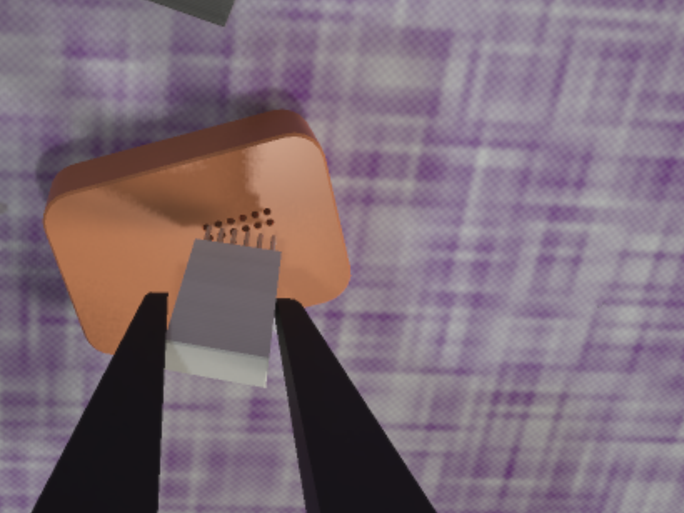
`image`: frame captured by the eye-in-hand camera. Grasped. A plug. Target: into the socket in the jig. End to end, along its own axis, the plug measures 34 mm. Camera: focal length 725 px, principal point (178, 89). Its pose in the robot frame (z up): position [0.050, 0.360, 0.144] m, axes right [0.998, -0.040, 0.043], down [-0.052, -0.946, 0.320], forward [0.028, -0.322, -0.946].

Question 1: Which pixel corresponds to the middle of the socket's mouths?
(238, 225)
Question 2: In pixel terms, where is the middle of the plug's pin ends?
(240, 237)
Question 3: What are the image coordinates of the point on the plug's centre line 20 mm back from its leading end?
(227, 304)
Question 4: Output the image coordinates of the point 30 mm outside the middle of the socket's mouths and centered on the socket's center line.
(260, 316)
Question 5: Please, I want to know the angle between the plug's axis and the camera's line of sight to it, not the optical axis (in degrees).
35.4
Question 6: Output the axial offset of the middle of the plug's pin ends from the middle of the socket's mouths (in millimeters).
5.0
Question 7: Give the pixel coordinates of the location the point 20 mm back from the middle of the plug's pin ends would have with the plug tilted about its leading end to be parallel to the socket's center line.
(255, 298)
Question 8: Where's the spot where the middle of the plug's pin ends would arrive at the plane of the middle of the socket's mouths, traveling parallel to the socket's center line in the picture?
(237, 225)
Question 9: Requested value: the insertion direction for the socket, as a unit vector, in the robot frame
[0.00, 0.00, -1.00]
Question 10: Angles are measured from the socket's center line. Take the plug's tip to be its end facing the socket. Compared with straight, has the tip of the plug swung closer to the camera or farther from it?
closer
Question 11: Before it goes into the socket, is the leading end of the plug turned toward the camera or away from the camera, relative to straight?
toward
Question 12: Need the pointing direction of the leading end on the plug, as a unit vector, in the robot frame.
[0.24, 0.07, -0.97]
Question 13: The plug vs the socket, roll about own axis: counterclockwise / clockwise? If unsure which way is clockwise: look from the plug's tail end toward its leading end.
Clockwise
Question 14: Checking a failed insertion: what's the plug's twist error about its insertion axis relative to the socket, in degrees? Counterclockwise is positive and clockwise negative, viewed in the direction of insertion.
-17.9°
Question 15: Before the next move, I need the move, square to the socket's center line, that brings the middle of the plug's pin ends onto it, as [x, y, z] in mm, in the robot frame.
[0.0, 0.0, 0.0]
